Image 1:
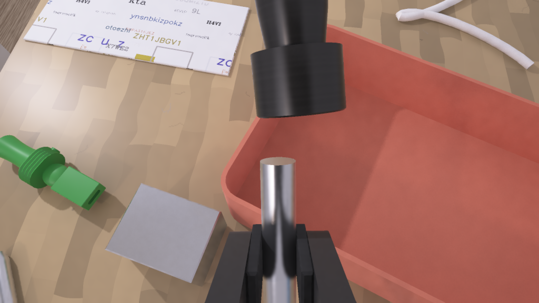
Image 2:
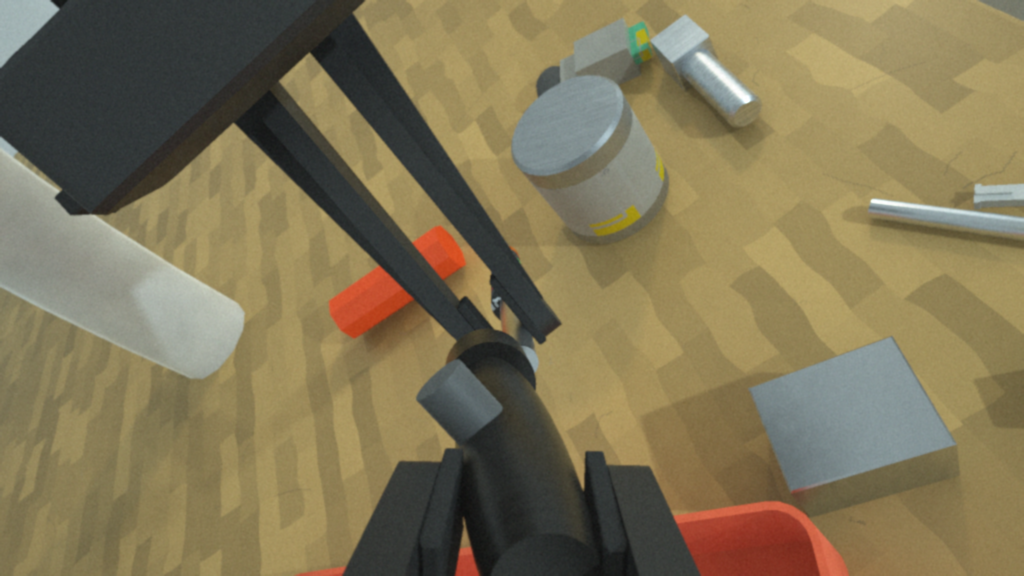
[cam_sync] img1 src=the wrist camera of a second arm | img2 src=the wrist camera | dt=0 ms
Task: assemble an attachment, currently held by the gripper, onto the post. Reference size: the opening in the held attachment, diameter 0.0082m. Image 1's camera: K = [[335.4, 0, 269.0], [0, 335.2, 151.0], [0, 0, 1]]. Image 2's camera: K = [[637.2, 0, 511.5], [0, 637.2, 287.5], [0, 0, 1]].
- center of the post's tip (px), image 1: (277, 161)
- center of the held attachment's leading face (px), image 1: (301, 113)
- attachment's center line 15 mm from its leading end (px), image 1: (294, 29)
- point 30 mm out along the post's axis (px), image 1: (275, 11)
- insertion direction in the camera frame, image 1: [0.02, 0.98, 0.20]
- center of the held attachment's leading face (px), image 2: (486, 368)
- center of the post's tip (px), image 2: (520, 362)
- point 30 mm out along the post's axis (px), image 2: (528, 414)
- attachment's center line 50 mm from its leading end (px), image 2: (517, 481)
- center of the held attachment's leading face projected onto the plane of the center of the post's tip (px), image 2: (486, 354)
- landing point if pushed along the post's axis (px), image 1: (301, 168)
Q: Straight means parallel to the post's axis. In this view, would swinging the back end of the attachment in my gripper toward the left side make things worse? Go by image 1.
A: Yes
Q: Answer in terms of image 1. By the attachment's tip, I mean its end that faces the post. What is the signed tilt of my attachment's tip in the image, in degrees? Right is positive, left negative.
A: 5°
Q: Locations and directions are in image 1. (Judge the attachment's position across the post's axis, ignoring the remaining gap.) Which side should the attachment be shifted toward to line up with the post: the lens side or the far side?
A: the far side
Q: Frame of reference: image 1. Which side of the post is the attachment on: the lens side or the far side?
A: the lens side
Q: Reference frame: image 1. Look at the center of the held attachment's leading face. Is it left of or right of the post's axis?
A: right
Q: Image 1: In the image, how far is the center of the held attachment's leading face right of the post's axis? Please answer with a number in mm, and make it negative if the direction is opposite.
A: 4.7
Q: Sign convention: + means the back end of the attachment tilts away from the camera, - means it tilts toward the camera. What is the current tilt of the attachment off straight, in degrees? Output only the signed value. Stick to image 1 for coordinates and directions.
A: +2
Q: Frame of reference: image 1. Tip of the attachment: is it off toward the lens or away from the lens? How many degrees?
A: Toward the lens, 2°
